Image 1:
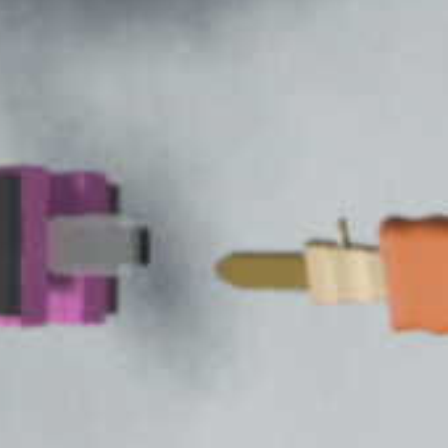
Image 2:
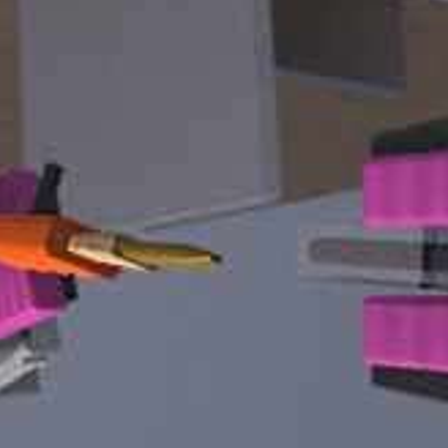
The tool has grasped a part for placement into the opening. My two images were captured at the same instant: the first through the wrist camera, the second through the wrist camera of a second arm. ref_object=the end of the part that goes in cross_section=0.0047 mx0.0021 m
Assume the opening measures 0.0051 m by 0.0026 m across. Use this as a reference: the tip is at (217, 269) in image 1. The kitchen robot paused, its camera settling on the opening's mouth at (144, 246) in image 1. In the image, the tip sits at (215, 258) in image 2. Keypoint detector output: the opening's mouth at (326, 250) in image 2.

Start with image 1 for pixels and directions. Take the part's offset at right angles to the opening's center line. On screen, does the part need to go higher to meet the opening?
Yes
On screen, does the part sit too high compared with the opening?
No
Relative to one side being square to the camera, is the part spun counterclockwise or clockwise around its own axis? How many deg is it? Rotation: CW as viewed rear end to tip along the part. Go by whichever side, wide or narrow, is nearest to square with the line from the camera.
Can't tell exactly from this view: probably between 7 degrees clockwise and 23 degrees counterclockwise. A closer look or another angle would help.
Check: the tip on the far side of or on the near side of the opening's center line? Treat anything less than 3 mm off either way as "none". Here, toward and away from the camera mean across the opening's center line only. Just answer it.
none
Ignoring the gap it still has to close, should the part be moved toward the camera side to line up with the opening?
No
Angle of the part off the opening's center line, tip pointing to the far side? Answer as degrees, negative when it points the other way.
0
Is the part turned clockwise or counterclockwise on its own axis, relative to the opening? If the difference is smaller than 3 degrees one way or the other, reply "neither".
counterclockwise
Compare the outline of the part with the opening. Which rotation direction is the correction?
Clockwise
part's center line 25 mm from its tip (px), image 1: (422, 274)
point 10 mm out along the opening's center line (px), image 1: (210, 246)
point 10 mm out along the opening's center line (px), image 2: (250, 245)
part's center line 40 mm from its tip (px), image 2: (3, 241)
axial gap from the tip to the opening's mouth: 12 mm
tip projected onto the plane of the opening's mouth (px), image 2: (305, 265)
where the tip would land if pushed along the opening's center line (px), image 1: (137, 267)
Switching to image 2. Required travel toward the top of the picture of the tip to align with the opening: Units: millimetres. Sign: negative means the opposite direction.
2
